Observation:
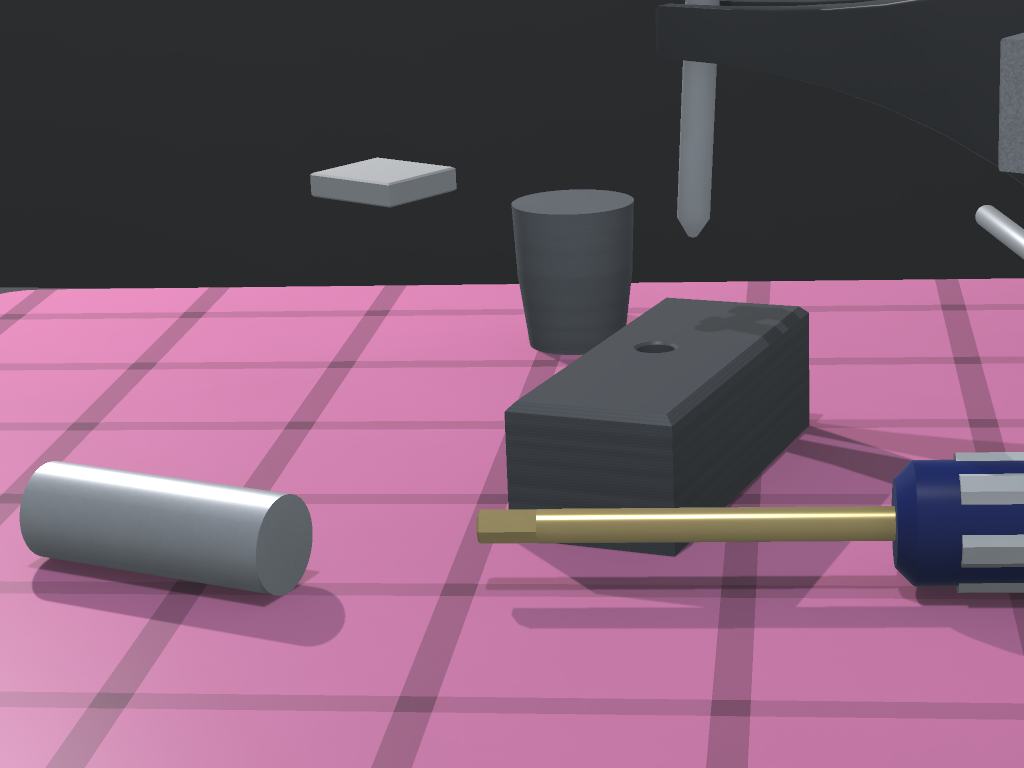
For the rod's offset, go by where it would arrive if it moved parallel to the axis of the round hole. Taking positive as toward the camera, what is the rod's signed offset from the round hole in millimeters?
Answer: -7 mm

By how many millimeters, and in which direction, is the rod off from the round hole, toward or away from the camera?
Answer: 7 mm away from the camera

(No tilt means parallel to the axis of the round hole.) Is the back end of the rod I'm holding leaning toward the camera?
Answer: Yes.

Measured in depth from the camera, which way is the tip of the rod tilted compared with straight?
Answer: Away from the camera

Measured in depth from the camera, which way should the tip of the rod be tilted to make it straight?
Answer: Toward the camera

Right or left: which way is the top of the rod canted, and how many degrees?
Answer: Right, 3.2 degrees

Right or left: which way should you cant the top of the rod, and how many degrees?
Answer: Left, 3.2 degrees

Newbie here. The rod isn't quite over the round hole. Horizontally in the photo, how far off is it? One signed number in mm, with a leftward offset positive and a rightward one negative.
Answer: -7 mm

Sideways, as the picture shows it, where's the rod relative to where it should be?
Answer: Too far right
